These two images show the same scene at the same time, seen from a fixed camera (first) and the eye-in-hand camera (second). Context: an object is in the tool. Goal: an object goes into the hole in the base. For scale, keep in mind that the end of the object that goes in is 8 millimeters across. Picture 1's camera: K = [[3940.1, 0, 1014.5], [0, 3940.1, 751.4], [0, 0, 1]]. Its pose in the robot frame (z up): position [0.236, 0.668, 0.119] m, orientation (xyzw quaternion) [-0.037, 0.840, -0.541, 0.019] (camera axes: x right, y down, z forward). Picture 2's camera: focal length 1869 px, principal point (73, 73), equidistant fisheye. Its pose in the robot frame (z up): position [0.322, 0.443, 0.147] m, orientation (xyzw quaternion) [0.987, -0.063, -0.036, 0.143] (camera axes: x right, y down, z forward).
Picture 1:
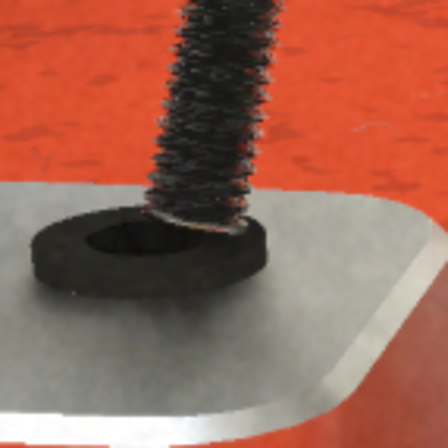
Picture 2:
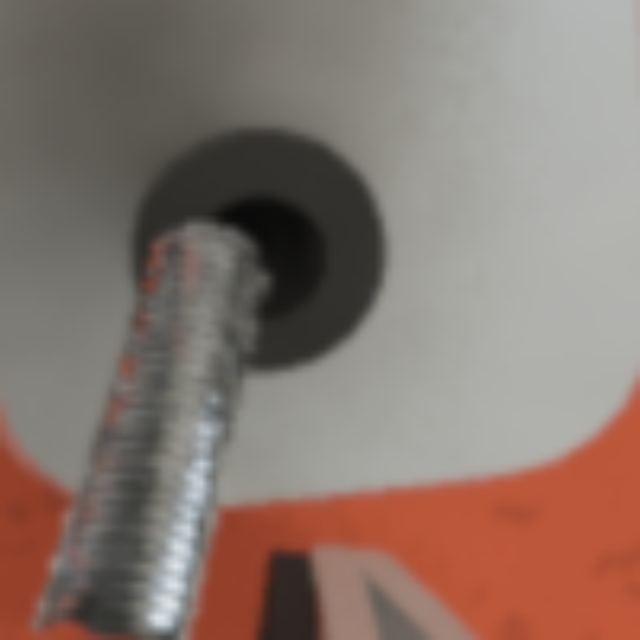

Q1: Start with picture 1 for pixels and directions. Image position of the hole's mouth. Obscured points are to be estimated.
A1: (148, 237)
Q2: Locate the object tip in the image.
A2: (192, 223)
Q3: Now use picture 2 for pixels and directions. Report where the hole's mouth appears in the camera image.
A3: (259, 259)
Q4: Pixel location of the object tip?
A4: (208, 270)
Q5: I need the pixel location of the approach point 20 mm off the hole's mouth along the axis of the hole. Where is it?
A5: (273, 395)
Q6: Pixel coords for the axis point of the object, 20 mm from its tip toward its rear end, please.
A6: (152, 479)
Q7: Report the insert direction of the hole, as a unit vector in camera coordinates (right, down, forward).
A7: [0.05, -0.29, 0.96]
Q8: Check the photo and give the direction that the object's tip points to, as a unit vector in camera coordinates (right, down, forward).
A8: [0.21, -0.51, 0.83]
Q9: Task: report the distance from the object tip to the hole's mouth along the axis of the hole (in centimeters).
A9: 0.12
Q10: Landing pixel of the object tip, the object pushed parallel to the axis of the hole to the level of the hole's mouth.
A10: (208, 263)
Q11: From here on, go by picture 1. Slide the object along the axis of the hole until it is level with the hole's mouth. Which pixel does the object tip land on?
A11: (193, 239)
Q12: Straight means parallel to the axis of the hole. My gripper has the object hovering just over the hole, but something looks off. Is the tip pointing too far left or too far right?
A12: Too far left.
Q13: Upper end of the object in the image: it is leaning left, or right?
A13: right
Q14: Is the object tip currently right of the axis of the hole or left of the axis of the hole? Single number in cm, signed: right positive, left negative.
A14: 0.32
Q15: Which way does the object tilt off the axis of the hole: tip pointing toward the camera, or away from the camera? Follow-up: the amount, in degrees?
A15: 9 degrees toward
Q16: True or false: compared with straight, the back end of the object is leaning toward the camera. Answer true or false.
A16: false
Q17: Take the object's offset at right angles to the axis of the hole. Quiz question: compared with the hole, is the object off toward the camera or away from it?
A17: Toward it
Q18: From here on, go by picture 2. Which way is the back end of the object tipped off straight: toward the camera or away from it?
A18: The back end is tipped away from the camera.
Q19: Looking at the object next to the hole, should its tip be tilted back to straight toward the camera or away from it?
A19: Its tip should be tilted back away from the camera.
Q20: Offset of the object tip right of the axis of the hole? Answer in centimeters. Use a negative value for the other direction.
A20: -0.34
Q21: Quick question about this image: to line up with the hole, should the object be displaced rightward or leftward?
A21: It should be displaced rightward.
